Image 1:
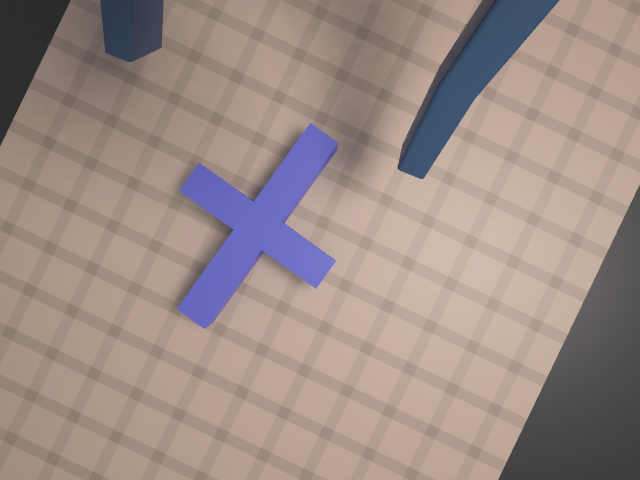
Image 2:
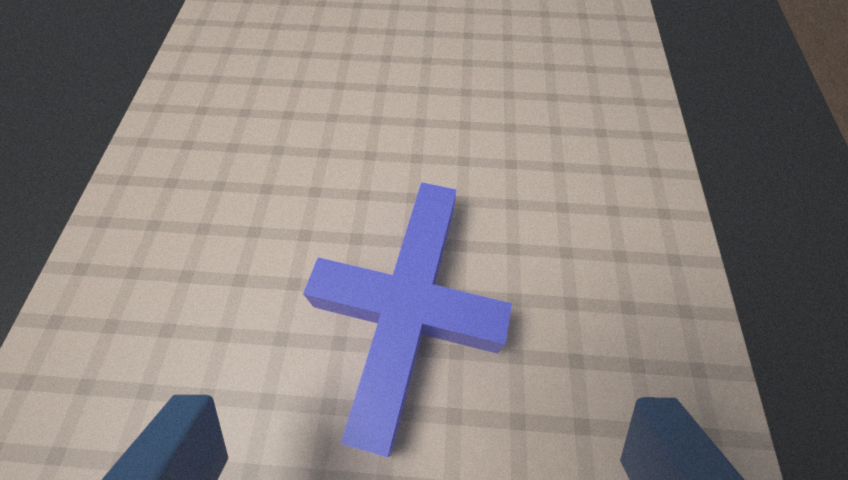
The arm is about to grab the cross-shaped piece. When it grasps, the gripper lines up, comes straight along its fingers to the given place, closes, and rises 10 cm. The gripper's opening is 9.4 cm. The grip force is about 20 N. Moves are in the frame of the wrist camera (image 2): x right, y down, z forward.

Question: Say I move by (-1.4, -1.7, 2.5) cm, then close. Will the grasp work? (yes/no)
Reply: no

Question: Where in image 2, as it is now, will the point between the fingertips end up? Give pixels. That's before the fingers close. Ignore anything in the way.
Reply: (374, 331)

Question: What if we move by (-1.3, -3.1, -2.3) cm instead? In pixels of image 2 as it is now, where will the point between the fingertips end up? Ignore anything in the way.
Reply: (352, 313)

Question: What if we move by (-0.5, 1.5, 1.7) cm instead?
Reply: (406, 457)
